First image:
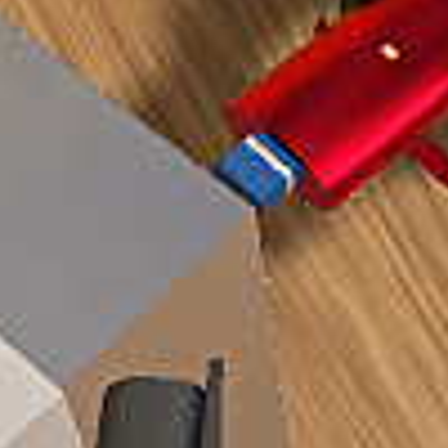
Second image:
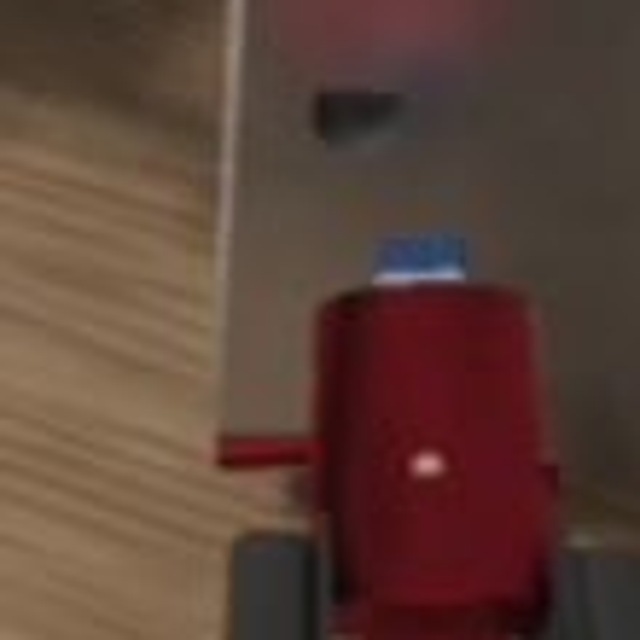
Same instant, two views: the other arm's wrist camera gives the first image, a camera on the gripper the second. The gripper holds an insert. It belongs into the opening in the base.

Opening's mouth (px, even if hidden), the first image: [200, 250]
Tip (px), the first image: [236, 191]
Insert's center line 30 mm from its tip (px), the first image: [396, 63]
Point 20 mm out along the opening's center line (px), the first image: [316, 145]
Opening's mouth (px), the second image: [356, 114]
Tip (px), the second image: [418, 253]
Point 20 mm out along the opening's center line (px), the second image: [361, 251]
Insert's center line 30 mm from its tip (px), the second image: [429, 522]
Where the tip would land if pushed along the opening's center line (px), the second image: [413, 175]
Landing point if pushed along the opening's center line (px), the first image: [170, 250]
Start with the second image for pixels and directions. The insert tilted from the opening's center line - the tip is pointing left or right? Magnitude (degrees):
Right, 1.2 degrees
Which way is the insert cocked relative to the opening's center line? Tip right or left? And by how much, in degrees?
Right, 1.2 degrees
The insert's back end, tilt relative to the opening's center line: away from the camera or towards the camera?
Away
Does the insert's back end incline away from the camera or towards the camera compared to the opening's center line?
Away
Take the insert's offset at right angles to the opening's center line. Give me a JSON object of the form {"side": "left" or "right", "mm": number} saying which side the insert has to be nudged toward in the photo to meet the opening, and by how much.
{"side": "left", "mm": 5.1}
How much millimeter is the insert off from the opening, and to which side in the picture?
5.1 mm to the right
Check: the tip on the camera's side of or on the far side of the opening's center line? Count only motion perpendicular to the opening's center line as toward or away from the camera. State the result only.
Far side
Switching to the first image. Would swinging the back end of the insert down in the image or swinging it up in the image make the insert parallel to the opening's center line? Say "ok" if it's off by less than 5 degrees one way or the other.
ok
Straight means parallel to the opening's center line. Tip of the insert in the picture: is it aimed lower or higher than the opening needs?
higher
